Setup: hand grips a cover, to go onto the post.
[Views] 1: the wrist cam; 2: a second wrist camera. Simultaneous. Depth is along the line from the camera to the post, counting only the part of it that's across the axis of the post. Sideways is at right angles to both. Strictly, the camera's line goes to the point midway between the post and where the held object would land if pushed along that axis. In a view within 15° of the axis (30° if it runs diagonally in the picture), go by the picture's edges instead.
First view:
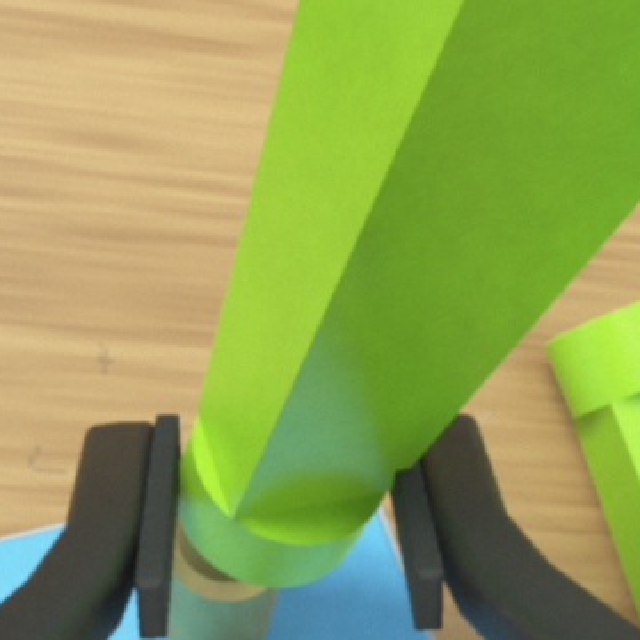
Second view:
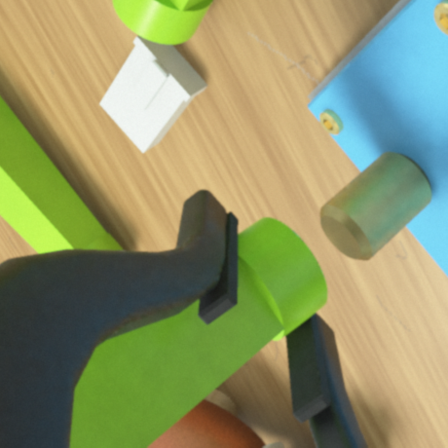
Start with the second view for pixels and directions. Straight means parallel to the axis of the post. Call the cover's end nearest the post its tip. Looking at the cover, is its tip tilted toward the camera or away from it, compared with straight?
away
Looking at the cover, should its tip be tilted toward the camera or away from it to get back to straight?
toward
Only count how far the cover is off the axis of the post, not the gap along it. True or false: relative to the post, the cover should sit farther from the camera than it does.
True
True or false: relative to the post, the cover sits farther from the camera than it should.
False
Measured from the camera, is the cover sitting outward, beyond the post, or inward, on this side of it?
Inward
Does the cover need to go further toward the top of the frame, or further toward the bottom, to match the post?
Further toward the bottom
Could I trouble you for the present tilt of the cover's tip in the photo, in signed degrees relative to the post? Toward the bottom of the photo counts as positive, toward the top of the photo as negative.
+6°
